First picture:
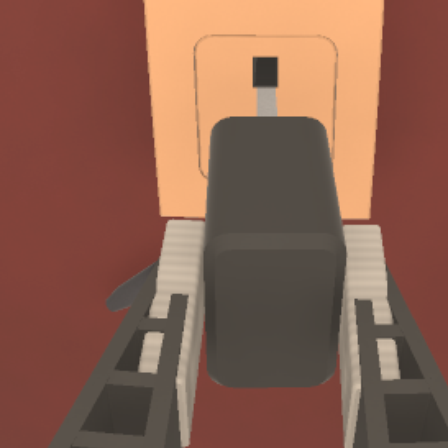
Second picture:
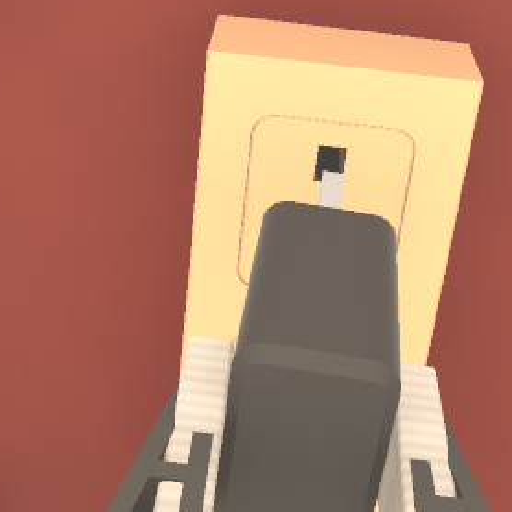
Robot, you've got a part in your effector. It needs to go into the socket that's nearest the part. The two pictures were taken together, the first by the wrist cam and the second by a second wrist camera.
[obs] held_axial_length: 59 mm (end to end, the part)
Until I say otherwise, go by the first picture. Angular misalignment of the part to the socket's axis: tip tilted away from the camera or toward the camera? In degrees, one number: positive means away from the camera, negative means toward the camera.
1.1

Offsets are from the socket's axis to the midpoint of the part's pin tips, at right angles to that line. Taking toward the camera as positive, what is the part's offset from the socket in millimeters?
-1.1 mm

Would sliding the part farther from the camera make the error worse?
Yes

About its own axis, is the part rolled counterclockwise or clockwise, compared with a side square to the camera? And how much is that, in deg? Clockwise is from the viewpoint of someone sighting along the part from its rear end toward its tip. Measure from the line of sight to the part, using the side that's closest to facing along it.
clockwise, 3.2 degrees

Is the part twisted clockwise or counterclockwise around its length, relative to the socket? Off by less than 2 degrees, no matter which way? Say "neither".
neither

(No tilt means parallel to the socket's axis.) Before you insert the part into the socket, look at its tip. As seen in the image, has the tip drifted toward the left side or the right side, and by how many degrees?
The left side, 2.8 degrees

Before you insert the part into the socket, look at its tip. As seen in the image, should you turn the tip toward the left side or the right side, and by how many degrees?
The right side, 2.8 degrees
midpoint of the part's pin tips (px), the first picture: [265, 141]
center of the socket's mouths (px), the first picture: [265, 113]
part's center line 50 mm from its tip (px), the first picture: [271, 287]
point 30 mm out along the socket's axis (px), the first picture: [261, 187]
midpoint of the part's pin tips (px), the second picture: [323, 234]
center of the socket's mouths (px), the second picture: [323, 211]
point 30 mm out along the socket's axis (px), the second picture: [323, 298]
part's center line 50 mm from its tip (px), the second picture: [305, 417]
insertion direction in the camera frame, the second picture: [0.03, -0.38, 0.92]
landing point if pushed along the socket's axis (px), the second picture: [323, 206]
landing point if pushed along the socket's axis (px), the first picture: [266, 117]
